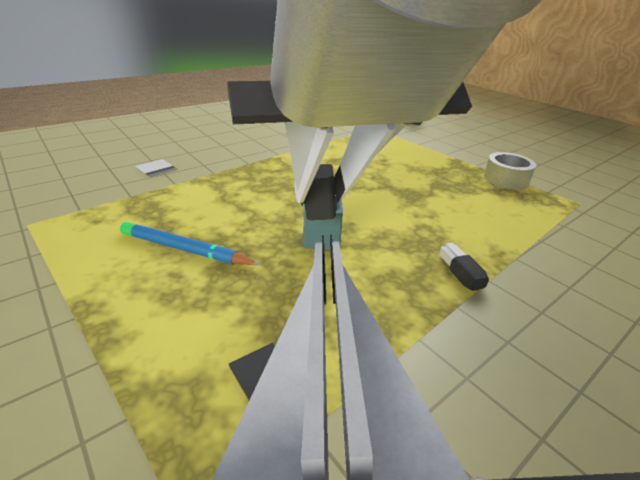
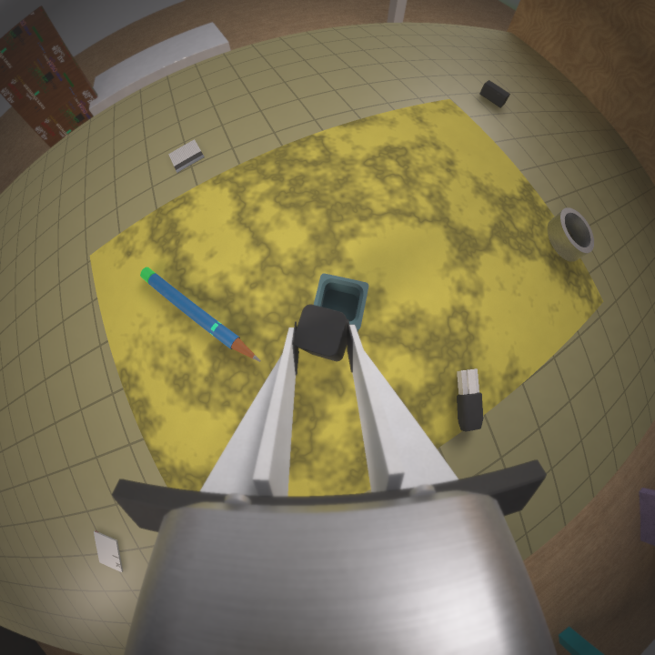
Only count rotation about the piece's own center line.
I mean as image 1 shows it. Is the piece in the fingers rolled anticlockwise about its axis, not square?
No

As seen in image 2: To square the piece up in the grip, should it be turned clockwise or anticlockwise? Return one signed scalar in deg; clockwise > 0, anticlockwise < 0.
-19.6

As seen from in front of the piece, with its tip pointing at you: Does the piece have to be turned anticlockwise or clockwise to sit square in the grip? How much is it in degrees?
19.6 deg clockwise

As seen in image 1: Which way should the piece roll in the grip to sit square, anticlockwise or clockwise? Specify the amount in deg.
19.6 deg anticlockwise
